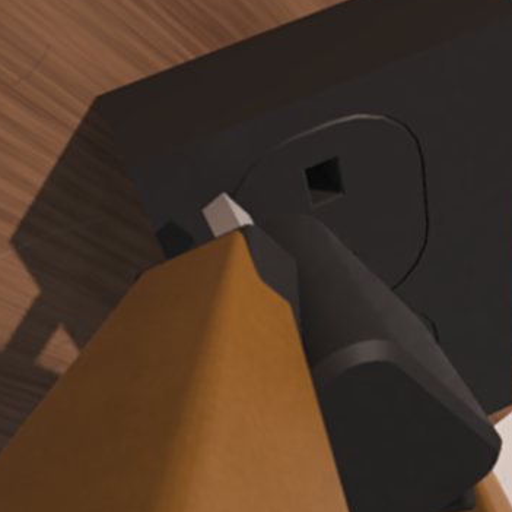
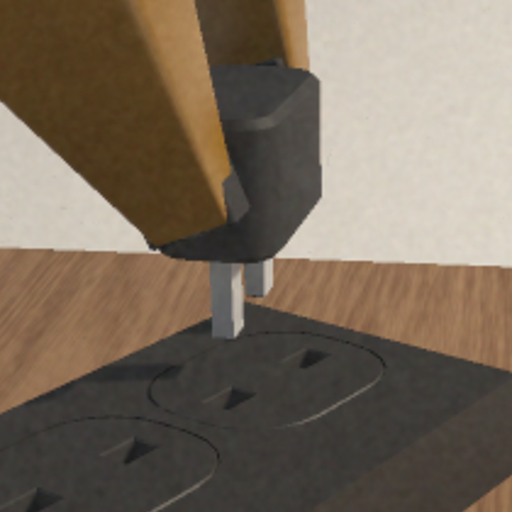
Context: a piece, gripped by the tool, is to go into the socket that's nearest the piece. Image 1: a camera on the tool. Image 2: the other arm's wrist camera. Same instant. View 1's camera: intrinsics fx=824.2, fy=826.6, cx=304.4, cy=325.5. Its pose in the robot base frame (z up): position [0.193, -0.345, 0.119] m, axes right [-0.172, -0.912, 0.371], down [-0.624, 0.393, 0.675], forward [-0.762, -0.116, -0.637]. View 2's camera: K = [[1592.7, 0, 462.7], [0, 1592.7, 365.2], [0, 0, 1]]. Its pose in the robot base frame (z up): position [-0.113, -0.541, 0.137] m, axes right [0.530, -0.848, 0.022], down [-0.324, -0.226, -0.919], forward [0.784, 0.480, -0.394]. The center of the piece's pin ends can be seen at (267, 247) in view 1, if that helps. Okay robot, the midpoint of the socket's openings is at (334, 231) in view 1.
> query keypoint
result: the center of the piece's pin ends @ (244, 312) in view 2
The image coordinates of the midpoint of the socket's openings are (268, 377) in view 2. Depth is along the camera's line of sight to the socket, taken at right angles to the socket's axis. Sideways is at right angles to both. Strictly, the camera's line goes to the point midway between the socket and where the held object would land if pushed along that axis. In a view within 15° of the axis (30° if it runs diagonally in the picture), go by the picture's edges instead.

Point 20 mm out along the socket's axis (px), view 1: (384, 309)
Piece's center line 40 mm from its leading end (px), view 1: (377, 445)
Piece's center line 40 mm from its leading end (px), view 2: (237, 103)
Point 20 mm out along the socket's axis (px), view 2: (265, 273)
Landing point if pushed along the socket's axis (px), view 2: (245, 345)
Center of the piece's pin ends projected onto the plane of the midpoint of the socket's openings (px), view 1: (252, 221)

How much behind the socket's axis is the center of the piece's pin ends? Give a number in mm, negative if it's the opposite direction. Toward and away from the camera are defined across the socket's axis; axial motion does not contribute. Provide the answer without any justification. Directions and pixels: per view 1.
-11.8

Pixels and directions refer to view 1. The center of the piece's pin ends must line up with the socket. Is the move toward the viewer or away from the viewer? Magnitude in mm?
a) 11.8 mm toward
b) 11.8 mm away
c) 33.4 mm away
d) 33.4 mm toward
b

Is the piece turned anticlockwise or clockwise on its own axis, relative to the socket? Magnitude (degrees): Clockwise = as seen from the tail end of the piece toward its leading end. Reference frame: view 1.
Anticlockwise, 24 degrees

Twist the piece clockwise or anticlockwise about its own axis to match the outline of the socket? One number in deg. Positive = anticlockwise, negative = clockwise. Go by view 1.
-24

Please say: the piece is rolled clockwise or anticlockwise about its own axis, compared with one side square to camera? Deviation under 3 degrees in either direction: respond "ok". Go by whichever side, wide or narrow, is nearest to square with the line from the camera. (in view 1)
Anticlockwise

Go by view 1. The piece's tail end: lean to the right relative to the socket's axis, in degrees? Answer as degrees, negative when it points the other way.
0
